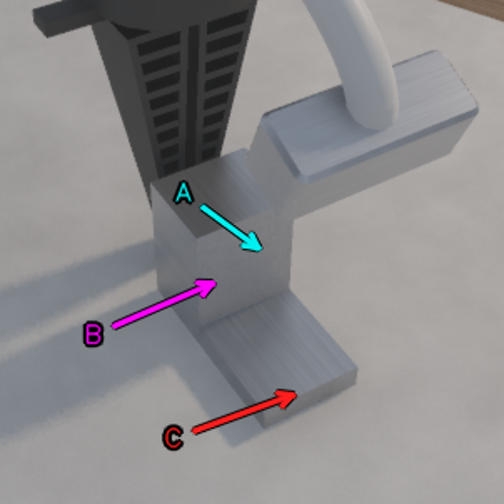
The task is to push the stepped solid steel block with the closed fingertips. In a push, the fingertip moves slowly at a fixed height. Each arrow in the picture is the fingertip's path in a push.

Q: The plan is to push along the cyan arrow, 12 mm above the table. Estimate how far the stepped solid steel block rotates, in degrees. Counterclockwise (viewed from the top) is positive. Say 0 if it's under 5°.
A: -12
